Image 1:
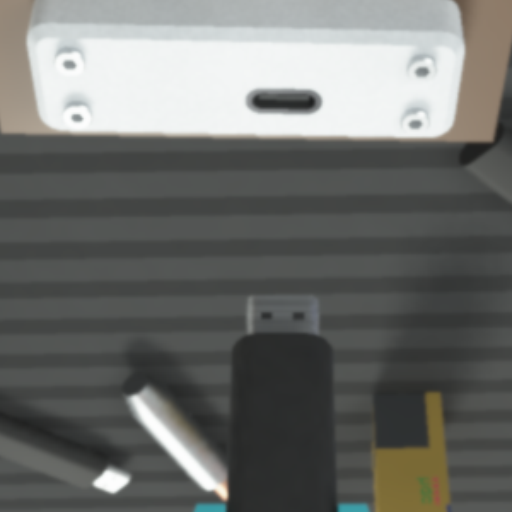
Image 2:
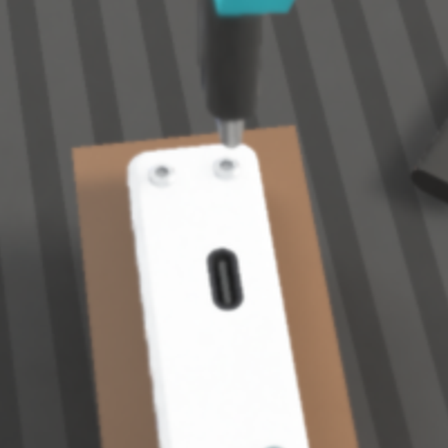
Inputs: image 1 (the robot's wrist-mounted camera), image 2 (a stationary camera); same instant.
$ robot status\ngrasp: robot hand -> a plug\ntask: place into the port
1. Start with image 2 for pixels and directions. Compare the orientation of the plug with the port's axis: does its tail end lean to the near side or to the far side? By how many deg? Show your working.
Tip at (227, 122)
10 mm back along its center line: (228, 67)
If it were straight, that would be at (228, 67)
The difference has a component of 0.0 px to the near side
At about 7.03 px/mm, that's 0.0 / 7.03 = 0.0 mm
Its tail end leans asin(0.0 / 10) = 0° that way
So: 0°
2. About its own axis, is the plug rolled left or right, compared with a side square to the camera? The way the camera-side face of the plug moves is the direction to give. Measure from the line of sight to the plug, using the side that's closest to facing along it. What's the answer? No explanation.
Right
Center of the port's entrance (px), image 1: (283, 101)
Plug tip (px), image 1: (282, 300)
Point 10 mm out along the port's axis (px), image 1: (283, 153)
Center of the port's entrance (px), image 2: (224, 279)
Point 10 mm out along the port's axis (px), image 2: (225, 238)
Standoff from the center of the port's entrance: 34.5 mm
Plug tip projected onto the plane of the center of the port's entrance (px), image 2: (224, 279)
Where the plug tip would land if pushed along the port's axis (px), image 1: (283, 101)
